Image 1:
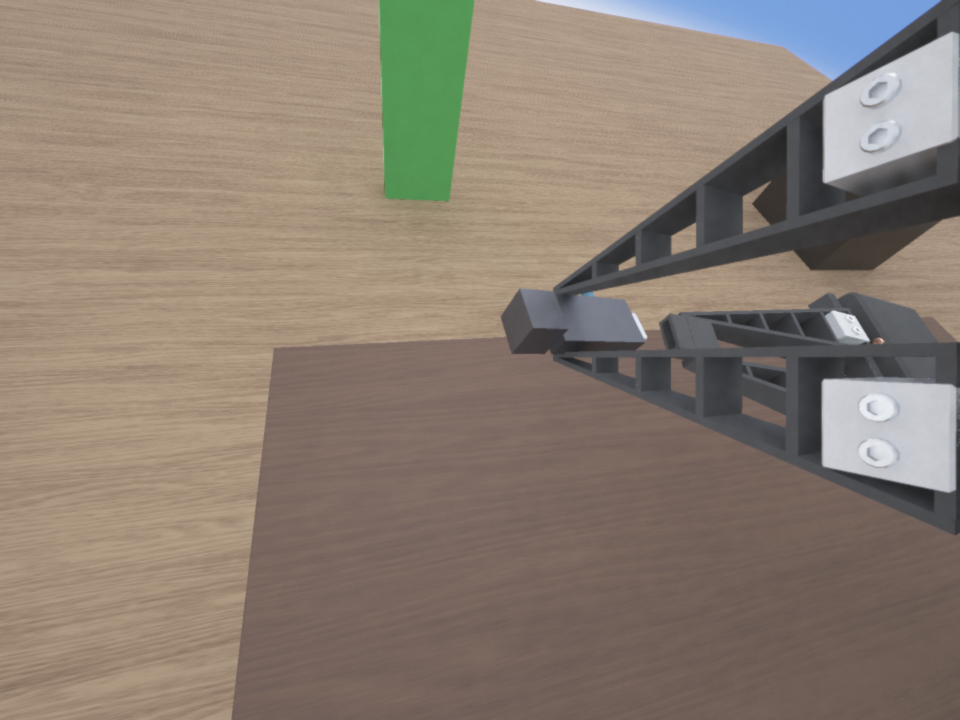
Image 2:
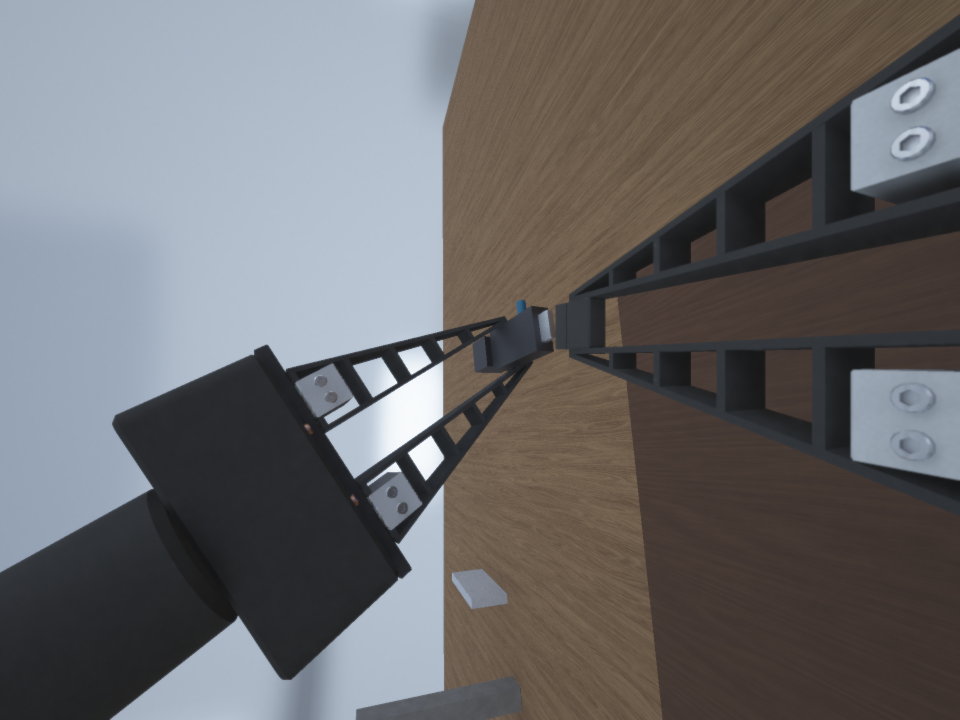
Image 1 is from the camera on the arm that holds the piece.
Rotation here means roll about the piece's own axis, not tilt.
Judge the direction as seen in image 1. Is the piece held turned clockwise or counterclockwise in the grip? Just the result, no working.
Counterclockwise
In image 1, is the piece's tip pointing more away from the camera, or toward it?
Away
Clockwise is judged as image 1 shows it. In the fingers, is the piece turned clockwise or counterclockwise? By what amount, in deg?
31° counterclockwise
